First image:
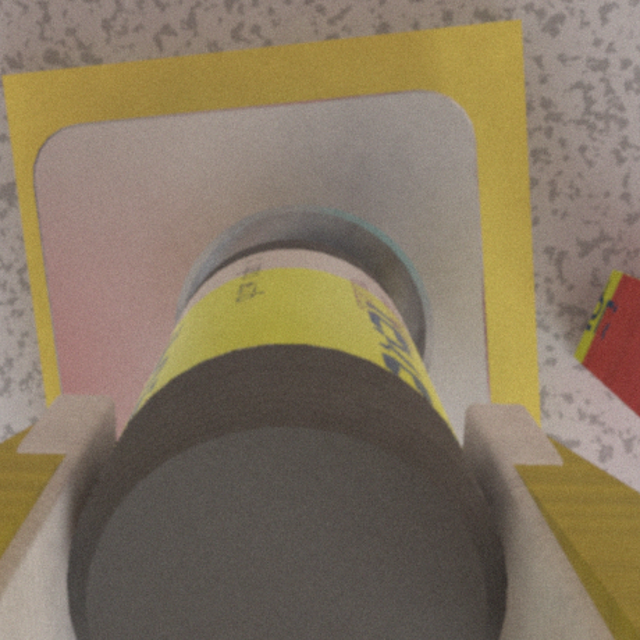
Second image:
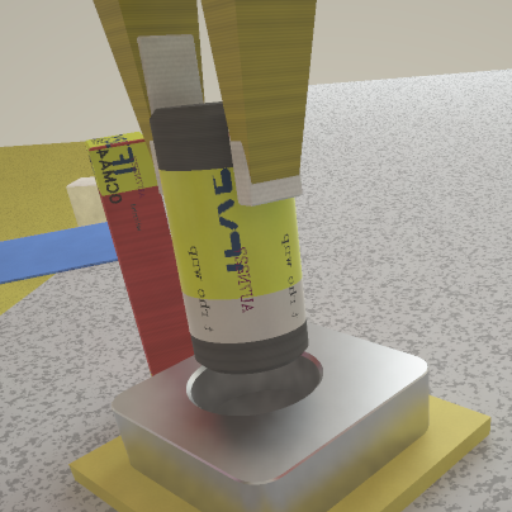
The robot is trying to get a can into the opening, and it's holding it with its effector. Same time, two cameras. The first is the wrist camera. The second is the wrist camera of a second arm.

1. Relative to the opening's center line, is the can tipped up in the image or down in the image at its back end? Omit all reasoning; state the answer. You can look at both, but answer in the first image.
down
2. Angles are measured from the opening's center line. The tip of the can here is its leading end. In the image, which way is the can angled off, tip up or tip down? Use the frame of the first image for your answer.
Tip up
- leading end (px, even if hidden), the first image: [291, 346]
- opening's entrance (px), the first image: [302, 335]
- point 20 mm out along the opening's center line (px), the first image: [292, 365]
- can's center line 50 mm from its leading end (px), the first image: [287, 509]
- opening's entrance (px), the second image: [254, 377]
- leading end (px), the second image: [252, 354]
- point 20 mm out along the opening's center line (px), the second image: [244, 317]
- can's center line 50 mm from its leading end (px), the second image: [226, 172]
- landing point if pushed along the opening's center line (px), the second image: [257, 379]
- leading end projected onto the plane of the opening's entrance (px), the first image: [295, 335]
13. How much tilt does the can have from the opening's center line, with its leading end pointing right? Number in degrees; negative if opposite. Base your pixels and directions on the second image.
-2
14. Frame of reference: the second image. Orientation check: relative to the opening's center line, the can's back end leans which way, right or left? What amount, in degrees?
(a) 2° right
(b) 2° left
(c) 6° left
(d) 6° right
a
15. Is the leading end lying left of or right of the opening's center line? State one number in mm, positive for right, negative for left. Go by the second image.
0.6
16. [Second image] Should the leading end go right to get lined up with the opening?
no
